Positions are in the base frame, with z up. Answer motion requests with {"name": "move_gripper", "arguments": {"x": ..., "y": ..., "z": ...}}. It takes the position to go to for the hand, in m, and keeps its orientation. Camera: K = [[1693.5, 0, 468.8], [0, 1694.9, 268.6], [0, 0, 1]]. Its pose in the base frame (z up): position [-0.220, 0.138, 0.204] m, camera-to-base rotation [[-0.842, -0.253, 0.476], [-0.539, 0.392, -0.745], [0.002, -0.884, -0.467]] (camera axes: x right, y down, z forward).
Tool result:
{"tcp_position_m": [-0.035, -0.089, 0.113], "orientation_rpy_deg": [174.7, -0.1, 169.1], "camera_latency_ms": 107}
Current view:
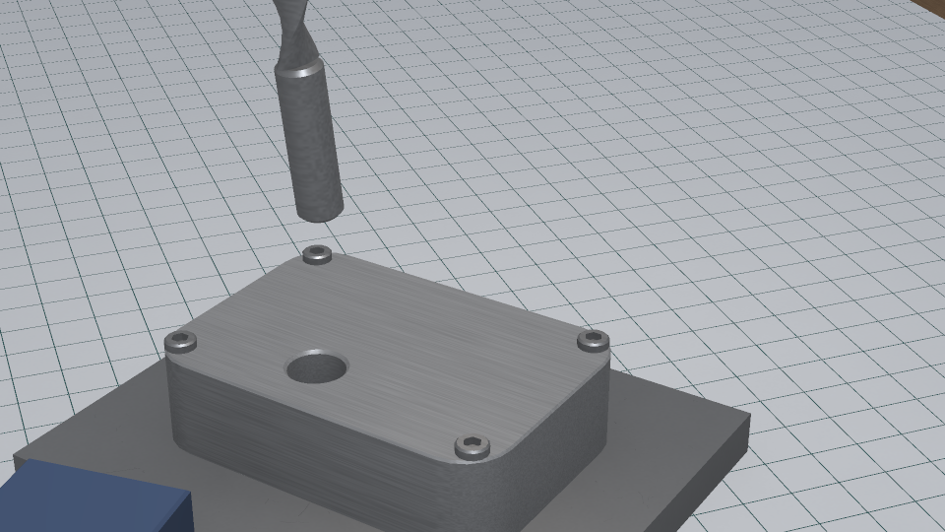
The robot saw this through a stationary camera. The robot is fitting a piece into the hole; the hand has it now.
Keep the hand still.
{"name": "move_gripper", "arguments": {"x": -0.035, "y": -0.089, "z": 0.113}}
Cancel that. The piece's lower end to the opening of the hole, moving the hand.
{"name": "move_gripper", "arguments": {"x": -0.039, "y": -0.081, "z": 0.083}}
